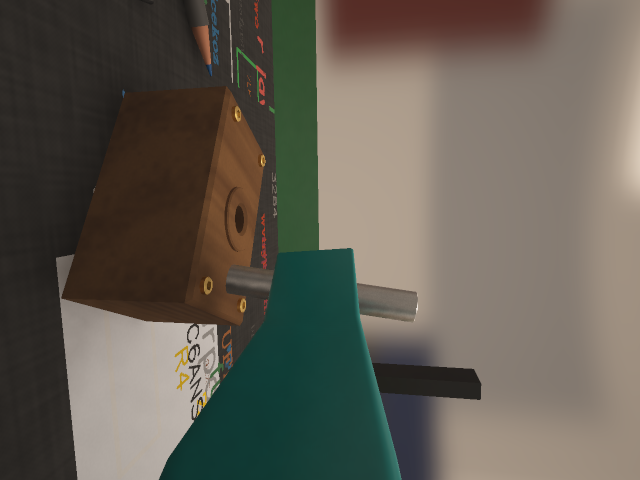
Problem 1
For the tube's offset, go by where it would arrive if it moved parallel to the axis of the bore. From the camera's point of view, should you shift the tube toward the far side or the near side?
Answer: The far side

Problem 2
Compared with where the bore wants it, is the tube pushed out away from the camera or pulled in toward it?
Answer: Pulled in

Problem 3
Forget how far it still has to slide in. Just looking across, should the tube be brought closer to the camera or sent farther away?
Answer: farther away

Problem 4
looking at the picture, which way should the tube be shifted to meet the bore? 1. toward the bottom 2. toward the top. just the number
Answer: 2

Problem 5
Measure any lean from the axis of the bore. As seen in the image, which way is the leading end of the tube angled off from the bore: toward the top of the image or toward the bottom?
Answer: top

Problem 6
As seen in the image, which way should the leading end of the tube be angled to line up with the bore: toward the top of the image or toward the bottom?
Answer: bottom

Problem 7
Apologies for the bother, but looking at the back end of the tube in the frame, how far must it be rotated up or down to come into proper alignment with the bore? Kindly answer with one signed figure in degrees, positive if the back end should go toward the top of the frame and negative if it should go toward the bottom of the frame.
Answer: +8°

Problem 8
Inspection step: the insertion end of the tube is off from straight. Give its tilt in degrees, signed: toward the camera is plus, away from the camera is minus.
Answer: 5°

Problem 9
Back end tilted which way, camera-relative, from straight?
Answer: Away from the camera.
